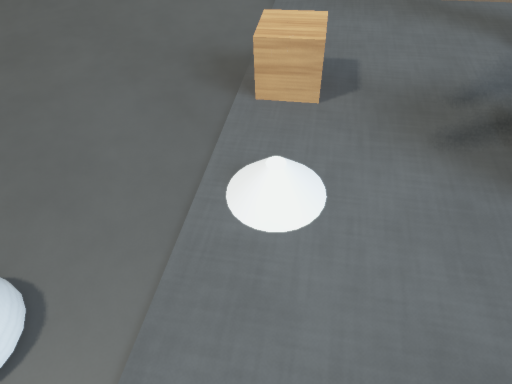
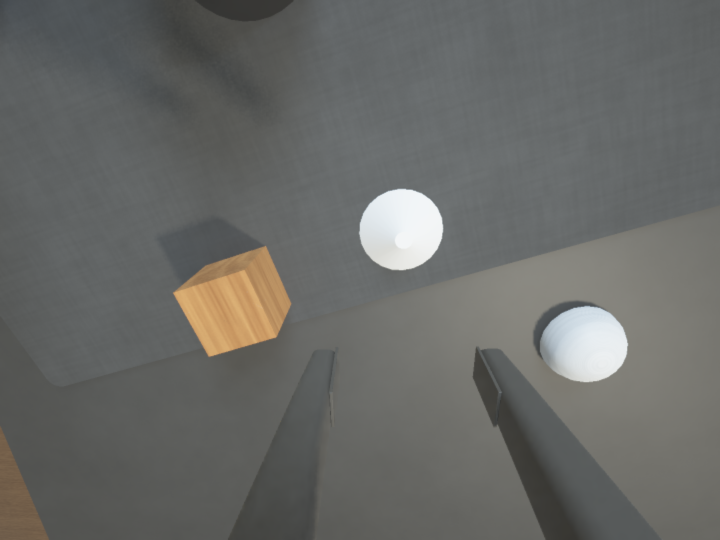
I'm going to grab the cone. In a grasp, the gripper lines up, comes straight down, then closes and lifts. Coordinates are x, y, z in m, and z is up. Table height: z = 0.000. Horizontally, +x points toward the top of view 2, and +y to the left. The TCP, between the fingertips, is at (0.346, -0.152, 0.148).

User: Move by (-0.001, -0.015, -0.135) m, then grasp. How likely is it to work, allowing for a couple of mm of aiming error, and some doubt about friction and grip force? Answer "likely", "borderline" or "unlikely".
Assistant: unlikely
